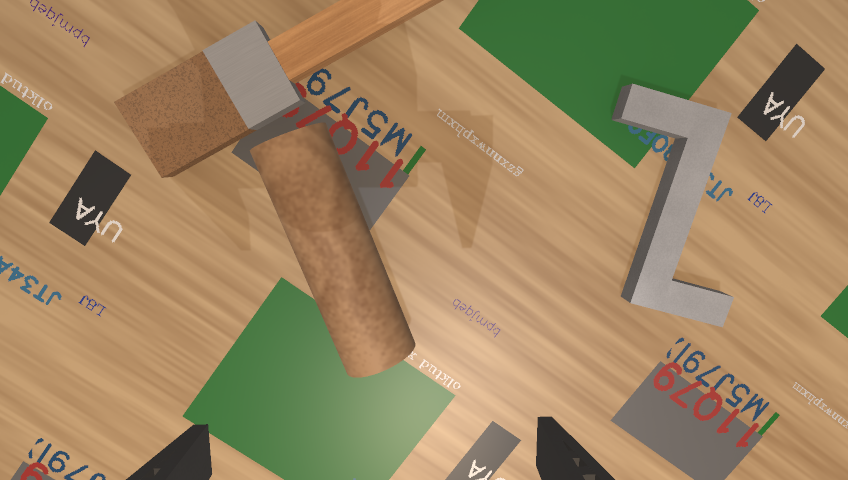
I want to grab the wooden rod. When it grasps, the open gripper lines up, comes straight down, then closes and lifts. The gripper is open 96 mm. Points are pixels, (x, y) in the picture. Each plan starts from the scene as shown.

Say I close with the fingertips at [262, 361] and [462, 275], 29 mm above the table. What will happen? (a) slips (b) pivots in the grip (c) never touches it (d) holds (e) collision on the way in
a

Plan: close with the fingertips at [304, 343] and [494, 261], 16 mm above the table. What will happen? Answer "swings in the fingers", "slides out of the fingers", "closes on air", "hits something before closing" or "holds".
holds

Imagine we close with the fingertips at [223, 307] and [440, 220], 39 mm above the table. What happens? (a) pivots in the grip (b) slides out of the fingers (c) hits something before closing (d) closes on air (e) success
d

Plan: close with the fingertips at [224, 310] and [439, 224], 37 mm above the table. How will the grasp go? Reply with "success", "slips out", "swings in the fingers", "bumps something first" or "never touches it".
never touches it

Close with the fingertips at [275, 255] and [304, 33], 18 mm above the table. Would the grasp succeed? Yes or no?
No

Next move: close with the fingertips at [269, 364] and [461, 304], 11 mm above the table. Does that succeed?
Yes

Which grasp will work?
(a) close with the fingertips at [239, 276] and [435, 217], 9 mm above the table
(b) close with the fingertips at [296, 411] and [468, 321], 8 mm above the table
(a)

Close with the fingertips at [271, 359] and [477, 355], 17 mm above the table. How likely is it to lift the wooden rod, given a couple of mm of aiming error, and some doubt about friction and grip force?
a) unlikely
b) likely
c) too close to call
c
